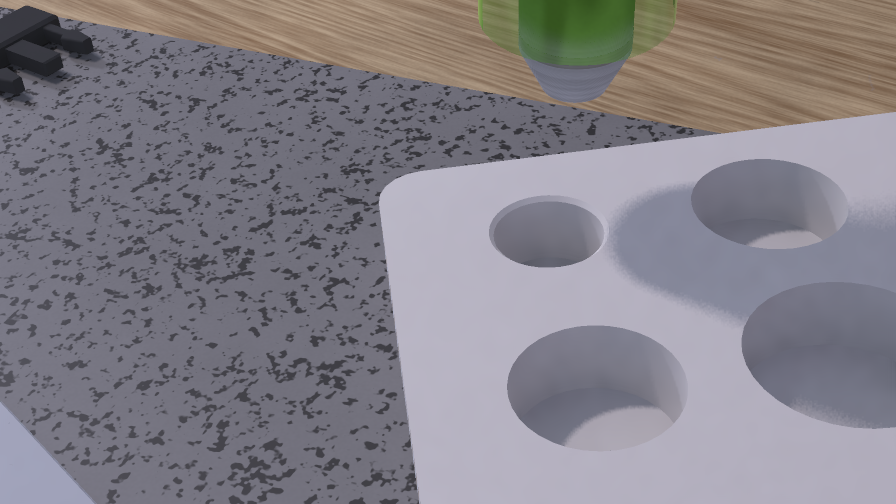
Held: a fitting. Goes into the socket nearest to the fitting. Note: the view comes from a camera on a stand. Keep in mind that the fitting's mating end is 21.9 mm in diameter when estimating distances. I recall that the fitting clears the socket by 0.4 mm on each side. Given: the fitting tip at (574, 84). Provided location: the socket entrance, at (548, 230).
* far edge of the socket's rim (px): (548, 197)
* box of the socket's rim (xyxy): [493, 197, 604, 264]
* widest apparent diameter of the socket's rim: 111 px
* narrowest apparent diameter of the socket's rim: 66 px
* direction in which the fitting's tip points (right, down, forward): [0.04, 0.76, 0.65]
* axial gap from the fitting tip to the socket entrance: 27.9 mm
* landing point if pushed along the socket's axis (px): (574, 199)
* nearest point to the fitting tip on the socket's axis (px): (546, 114)
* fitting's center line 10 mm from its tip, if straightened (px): (573, 39)
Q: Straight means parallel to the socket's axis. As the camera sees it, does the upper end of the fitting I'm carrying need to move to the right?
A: No
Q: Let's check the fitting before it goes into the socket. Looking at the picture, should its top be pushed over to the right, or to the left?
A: Left
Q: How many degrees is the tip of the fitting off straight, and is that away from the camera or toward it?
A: 2.2°, away from the camera
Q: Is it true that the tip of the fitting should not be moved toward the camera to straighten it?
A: No
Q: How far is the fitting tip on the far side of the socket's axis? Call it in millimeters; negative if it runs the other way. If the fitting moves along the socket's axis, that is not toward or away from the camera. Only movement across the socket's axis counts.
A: 10.7
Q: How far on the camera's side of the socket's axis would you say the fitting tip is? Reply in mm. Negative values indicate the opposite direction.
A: -10.7
